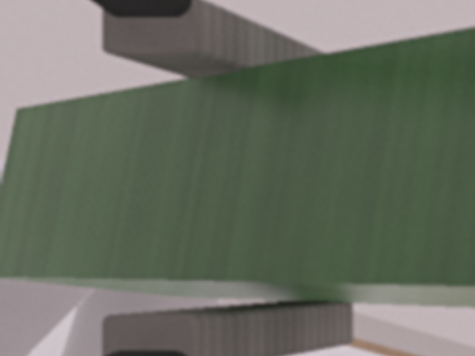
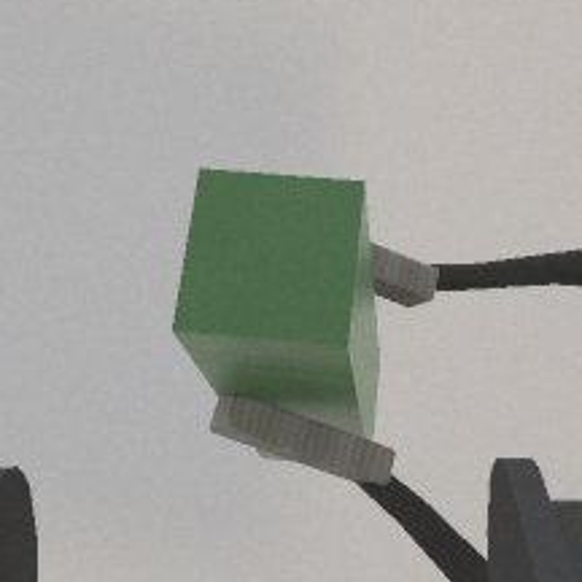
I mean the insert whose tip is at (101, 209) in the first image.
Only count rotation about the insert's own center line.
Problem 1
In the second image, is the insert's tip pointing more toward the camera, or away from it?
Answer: Toward
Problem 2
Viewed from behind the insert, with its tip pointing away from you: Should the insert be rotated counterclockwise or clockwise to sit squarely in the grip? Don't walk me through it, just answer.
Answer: Counterclockwise
